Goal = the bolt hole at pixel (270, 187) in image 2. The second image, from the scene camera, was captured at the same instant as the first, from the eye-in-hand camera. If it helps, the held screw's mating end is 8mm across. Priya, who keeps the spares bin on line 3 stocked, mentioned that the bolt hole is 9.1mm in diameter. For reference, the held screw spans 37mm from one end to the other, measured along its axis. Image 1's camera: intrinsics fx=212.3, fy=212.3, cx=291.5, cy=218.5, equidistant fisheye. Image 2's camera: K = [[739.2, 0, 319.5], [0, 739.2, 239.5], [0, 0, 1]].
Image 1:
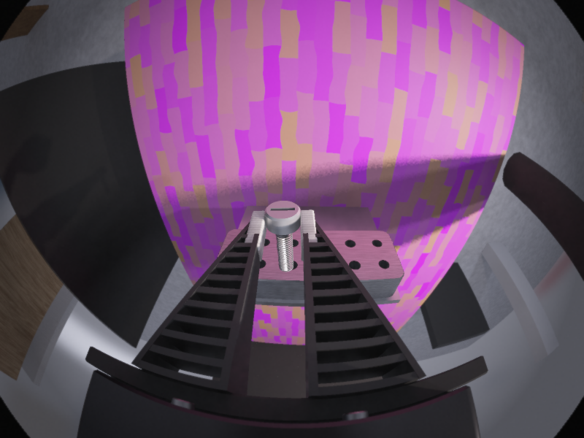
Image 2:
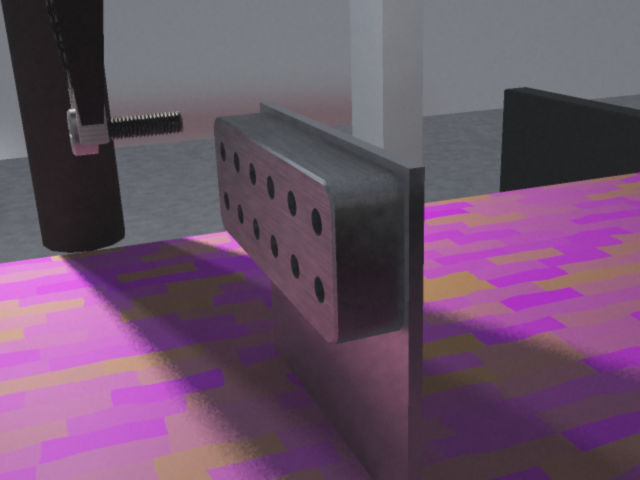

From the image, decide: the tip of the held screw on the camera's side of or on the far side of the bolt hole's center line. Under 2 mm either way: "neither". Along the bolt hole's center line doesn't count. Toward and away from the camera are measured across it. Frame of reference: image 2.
Camera's side

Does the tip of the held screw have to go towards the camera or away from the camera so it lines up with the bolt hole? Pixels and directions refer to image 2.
Away

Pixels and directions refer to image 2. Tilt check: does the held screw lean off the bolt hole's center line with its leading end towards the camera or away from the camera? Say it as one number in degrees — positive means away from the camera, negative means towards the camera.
0.0

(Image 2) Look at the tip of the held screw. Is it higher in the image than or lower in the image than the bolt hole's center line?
Higher

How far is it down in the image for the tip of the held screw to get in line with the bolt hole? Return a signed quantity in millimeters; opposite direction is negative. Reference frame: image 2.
27.2
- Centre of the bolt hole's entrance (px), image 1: (291, 265)
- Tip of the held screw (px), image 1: (286, 266)
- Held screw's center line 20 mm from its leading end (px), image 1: (284, 238)
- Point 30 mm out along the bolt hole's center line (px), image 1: (290, 234)
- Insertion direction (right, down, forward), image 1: [0.03, 0.80, 0.60]
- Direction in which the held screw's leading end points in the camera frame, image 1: [0.03, 0.80, 0.60]
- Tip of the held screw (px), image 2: (180, 121)
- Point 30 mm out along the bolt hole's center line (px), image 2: (191, 198)
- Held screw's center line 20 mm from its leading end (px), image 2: (122, 127)
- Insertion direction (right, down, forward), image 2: [0.93, -0.15, 0.34]
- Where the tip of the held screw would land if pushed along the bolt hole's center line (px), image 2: (266, 113)
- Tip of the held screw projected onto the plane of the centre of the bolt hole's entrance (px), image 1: (288, 297)
